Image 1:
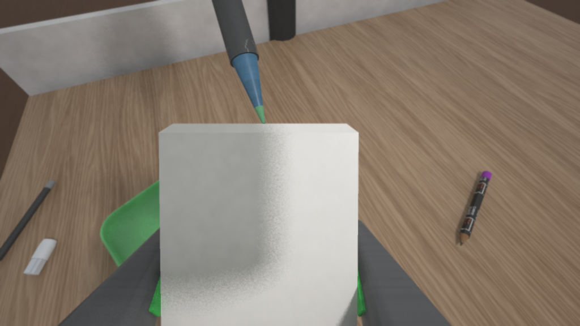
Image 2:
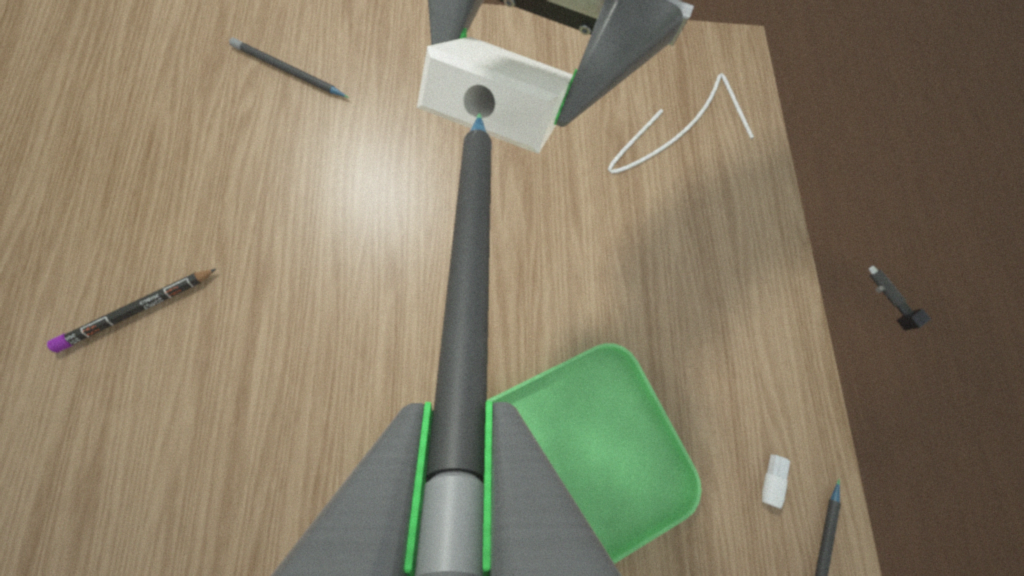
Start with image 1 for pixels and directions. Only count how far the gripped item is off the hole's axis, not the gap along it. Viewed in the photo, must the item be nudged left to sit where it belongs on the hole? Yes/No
No
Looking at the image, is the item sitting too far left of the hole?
Yes
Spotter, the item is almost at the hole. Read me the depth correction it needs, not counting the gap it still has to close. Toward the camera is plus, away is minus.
+3 mm
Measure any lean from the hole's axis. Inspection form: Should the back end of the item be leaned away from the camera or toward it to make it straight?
The back end should be leaned 10° toward the camera.
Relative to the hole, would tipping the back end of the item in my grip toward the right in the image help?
Yes
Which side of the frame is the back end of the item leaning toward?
Left
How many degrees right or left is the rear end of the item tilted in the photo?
16° left.
